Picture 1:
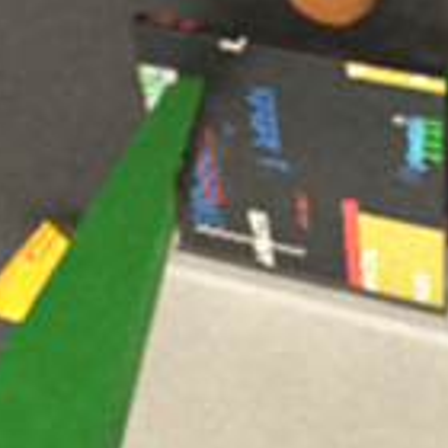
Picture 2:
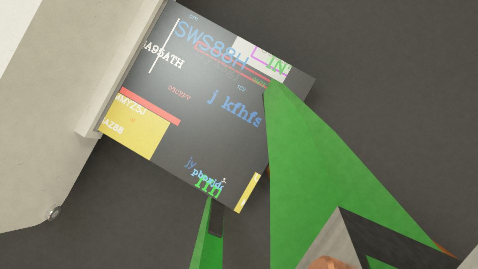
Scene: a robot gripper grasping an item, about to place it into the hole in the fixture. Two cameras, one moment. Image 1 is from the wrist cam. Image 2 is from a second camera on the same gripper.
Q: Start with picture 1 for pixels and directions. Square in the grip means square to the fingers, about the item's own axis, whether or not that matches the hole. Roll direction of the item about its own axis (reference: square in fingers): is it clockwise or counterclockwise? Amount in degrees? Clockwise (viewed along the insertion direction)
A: Clockwise, 18°

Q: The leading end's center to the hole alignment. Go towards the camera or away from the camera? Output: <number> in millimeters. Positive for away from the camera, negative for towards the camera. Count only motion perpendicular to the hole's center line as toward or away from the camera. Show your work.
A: Picture 1: leading end at [310, 267], hole at [309, 270]
Picture 2: leading end at [134, 65], hole at [132, 64]
Let g be the gap along the axis, d the offset away from picture 1's camera, and s the offset to the right in picture 1
s ≈ 0.2 mm
In picture 1 it looks 0.5 mm out along the axis: 0.47 g + 0.88 d = 0.5
In picture 2 it looks 0.6 mm out along the axis: 0.88 g + 0.4 d + 0.26 s = 0.6
Solving: g = 0.5 mm, d = 0.3 mm
Final answer: -0.3

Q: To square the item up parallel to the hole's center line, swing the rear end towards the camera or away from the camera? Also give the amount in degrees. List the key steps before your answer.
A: Leading end at [310, 267]
50 mm back along its center line: [288, 85]
If it were straight, that would be at [273, 112]
The difference has a component of 23.0 px away from the camera
At about 4.99 px/mm, that's 23.0 / 4.99 = 4.6 mm
Its rear end leans asin(4.6 / 50) = 5° that way, so its leading end points towards the camera
Final answer: Towards, 5°
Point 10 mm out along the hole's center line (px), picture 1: [303, 243]
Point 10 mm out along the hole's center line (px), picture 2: [155, 76]
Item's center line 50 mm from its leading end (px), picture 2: [254, 133]
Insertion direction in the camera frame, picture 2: [-0.85, -0.48, 0.20]
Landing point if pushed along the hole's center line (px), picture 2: [133, 64]
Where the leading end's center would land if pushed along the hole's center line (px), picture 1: [310, 268]
